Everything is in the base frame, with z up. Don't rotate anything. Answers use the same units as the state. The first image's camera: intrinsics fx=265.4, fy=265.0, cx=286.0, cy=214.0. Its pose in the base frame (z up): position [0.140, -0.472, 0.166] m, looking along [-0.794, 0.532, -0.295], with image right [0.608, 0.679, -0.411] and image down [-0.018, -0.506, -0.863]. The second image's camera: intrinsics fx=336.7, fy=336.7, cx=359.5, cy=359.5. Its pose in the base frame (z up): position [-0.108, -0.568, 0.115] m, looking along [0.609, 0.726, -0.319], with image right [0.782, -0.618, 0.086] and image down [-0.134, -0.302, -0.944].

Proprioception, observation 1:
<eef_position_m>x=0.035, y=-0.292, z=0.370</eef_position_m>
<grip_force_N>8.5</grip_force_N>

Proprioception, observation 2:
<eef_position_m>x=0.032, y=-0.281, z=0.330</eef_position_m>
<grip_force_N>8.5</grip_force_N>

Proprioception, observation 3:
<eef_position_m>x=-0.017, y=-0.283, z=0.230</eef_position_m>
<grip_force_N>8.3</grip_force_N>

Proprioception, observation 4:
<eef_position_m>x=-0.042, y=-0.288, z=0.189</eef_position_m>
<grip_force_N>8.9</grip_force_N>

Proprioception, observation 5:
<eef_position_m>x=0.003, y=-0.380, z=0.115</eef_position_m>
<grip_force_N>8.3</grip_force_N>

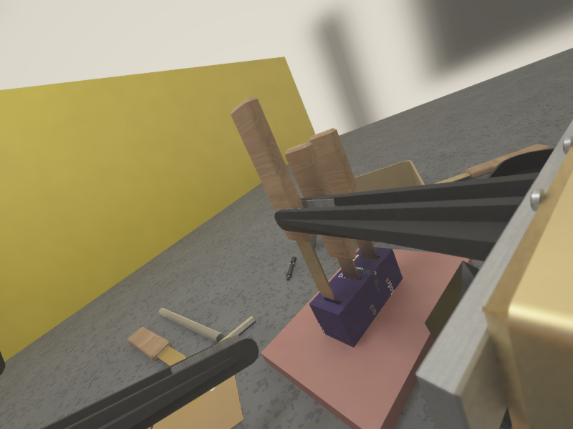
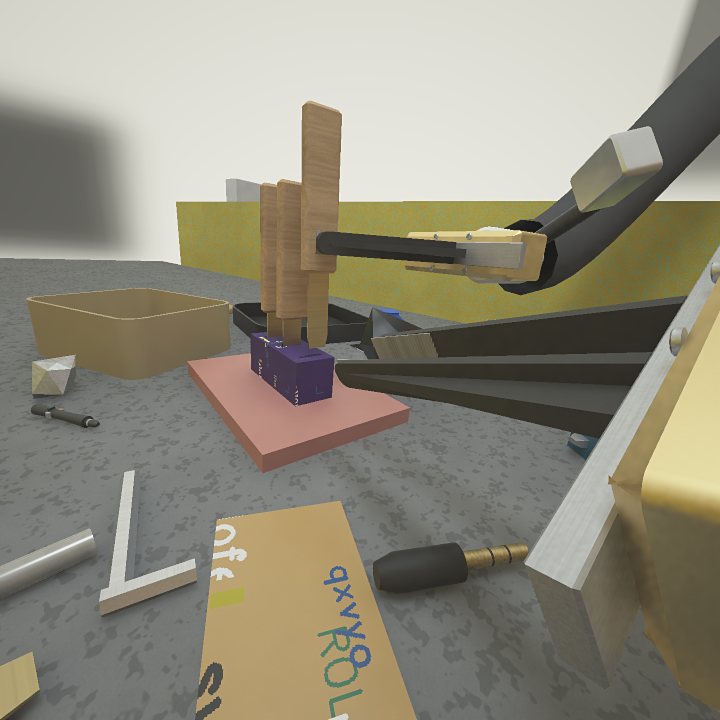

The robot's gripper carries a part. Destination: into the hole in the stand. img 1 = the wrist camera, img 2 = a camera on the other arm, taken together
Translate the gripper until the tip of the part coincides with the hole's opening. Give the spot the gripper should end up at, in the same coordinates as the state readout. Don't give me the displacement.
x=0.000, y=-0.376, z=0.108
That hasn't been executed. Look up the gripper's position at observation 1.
x=0.035, y=-0.292, z=0.370
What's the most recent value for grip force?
8.3 N
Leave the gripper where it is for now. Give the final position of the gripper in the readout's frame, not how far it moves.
x=0.003, y=-0.380, z=0.115
